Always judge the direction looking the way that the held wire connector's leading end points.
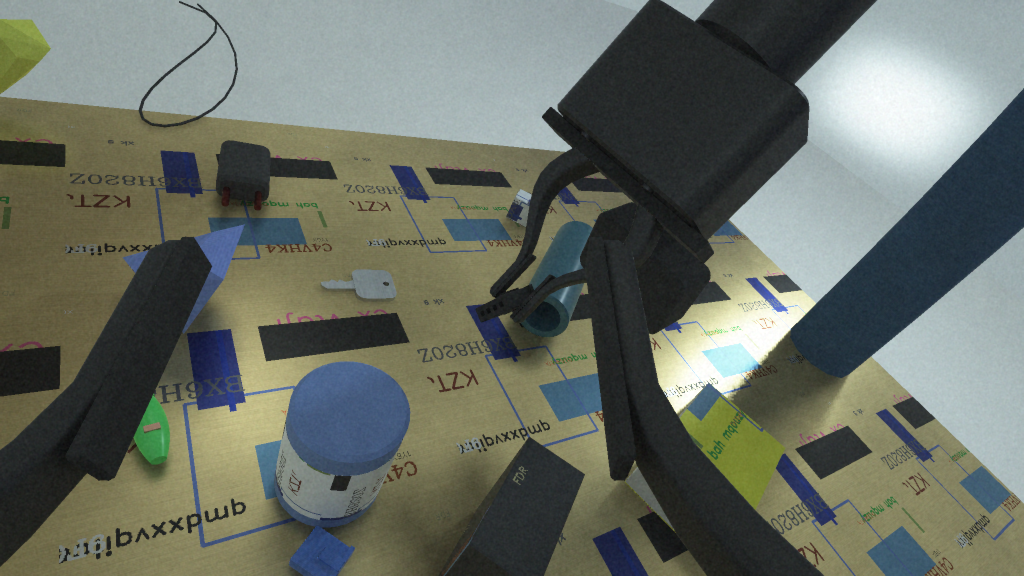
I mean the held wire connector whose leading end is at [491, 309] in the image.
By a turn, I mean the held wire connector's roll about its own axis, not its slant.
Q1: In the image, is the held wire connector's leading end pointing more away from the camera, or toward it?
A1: toward

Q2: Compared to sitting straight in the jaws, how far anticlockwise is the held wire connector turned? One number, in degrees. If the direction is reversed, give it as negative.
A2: +27
